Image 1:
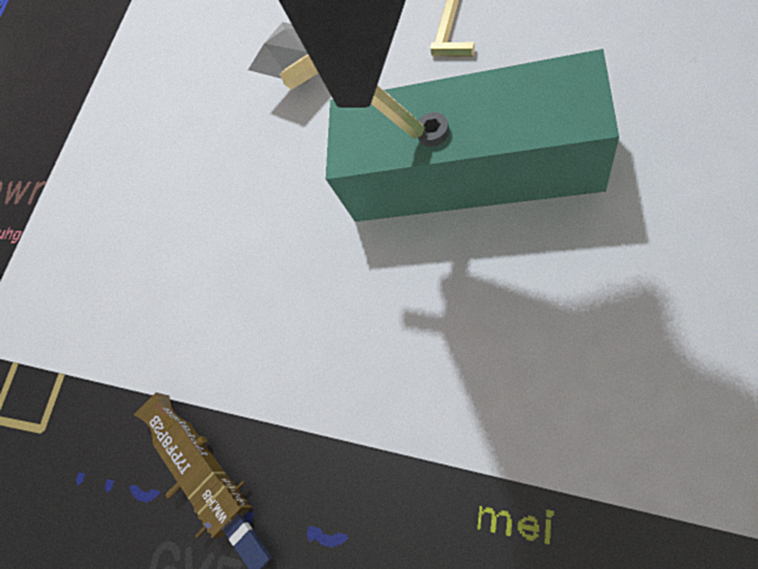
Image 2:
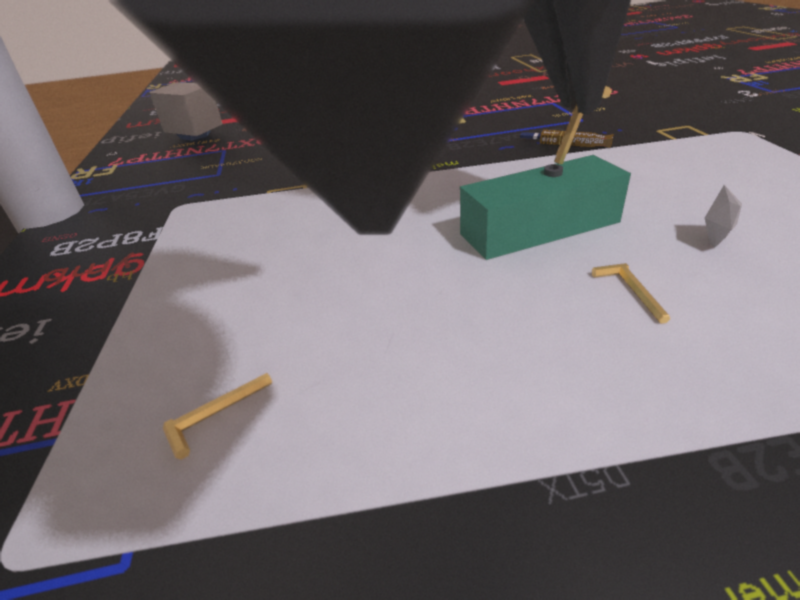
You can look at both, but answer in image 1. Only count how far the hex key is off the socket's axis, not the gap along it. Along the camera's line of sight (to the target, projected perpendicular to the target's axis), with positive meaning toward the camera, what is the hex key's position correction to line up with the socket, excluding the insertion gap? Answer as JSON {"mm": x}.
{"mm": -0.9}

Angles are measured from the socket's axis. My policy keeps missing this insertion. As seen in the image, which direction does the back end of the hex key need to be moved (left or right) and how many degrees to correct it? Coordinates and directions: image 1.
Right, 22 degrees

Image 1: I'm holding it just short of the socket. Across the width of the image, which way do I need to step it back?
To the right.

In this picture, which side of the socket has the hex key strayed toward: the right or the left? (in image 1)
It has strayed toward the left.
